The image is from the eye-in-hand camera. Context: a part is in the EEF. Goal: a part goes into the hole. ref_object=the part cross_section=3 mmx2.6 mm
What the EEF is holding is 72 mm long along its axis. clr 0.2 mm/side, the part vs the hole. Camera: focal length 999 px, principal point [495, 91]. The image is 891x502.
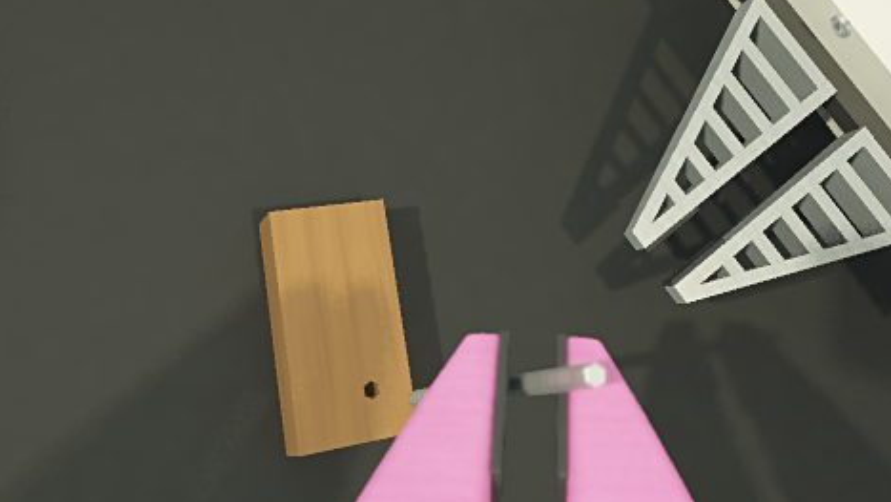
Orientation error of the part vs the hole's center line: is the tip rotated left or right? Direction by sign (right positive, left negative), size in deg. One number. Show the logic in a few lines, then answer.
Tip at [414, 398]
50 mm back along its center line: [523, 384]
If it were straight, that would be at [523, 384]
The difference has a component of 0.0 px left
At about 6.76 px/mm, that's 0.0 / 6.76 = 0.0 mm
Its rear end leans asin(0.0 / 50) = 0° that way
Answer: 0

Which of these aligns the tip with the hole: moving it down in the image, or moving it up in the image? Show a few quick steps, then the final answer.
Tip at [414, 398], hole at [372, 389]
Gap along the axis ≈ 27.8 mm
Pushed straight in, it lands at [374, 404]
Its miss has a component of 14.4 px down in the image
Scale that way ≈ 5.1 px/mm
Offset = 14.4 / 5.1 = 2.8 mm
Answer: Up

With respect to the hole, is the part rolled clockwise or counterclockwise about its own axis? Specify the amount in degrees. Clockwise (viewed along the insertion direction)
Can't tell exactly from this view: probably between 32° clockwise and 0°. I'd look again from closer, or from another side.

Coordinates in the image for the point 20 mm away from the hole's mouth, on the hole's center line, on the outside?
[399, 384]

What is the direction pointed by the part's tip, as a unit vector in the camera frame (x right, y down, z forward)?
[-0.37, 0.31, 0.88]

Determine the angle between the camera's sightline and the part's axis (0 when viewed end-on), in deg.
17°
